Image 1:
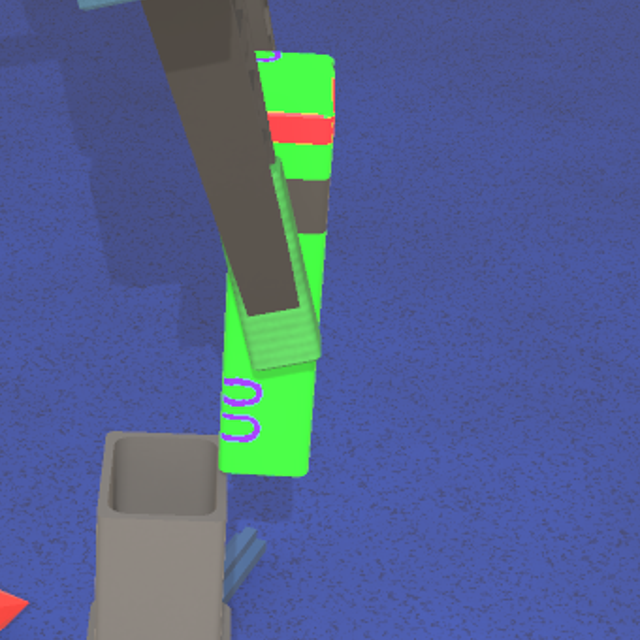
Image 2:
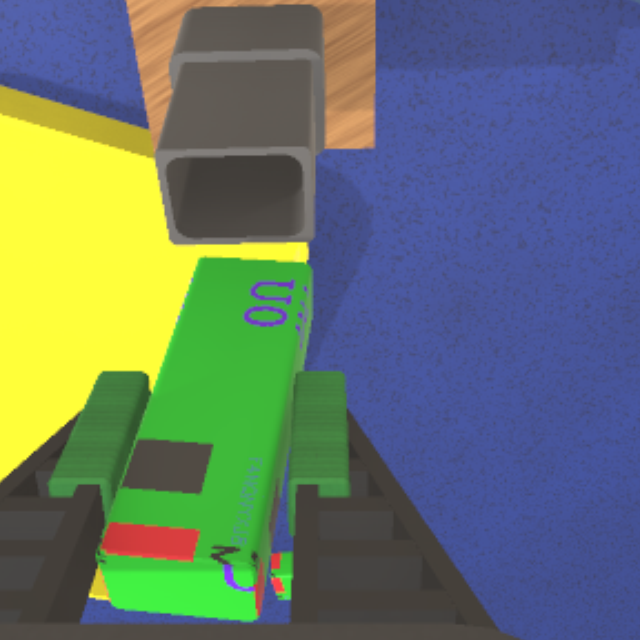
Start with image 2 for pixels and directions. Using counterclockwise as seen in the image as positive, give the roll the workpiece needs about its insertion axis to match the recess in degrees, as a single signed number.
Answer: 2
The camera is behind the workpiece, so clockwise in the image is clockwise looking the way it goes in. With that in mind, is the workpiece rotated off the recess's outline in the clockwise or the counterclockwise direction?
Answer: It's rotated off in the clockwise direction.
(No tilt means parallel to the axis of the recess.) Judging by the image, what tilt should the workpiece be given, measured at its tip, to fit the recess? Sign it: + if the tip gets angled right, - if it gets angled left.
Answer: -6°
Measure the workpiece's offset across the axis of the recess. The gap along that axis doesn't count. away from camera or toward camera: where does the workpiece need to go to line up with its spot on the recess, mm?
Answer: toward camera, 14 mm
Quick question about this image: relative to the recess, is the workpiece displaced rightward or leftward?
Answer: It's displaced rightward.
